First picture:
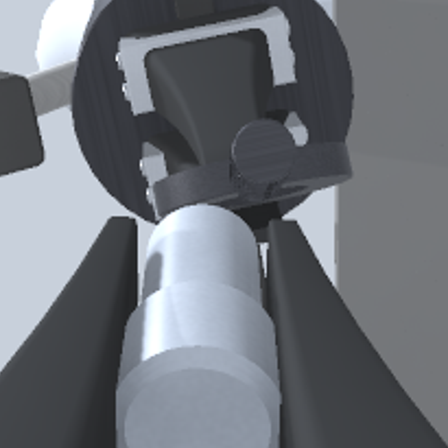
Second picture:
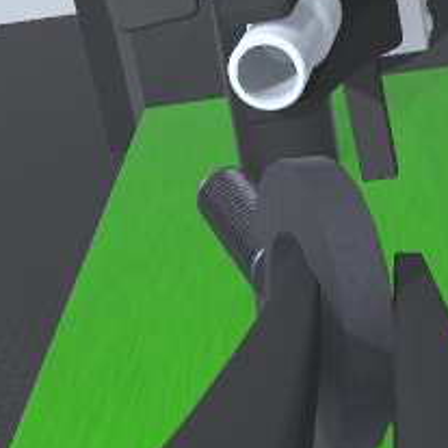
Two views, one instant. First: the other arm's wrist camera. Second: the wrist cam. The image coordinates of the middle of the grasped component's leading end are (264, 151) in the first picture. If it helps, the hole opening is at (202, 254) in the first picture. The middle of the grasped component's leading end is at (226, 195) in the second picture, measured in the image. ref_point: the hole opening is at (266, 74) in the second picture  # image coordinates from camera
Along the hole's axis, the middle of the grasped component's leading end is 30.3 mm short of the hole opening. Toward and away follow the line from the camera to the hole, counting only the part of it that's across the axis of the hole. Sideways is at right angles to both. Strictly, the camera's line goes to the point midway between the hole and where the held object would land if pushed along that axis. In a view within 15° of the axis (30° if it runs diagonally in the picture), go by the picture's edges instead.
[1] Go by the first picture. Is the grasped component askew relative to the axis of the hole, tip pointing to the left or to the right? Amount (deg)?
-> Right, 2°
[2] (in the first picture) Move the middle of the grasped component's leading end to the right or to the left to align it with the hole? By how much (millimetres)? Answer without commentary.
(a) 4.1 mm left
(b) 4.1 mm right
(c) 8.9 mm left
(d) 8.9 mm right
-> c
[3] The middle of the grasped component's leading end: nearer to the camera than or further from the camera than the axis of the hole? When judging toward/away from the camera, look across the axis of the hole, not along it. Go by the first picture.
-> Nearer
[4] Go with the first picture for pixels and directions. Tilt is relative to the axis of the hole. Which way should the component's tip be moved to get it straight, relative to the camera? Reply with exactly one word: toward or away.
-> away
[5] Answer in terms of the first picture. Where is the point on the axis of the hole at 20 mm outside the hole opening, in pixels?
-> (204, 193)
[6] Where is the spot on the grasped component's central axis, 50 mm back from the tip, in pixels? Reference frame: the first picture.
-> (251, 185)
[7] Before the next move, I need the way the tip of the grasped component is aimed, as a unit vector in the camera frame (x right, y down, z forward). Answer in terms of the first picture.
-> [-0.01, -0.06, -1.00]
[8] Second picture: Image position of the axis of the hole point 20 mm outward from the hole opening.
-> (244, 116)
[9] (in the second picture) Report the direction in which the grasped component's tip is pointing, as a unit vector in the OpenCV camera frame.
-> [-0.34, -0.36, 0.87]
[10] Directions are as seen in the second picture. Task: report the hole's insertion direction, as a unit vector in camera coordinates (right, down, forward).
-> [0.13, -0.47, 0.88]
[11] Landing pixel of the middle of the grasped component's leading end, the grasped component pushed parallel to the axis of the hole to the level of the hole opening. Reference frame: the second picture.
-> (262, 122)
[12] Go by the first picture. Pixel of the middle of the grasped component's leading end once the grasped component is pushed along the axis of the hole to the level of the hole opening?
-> (273, 234)
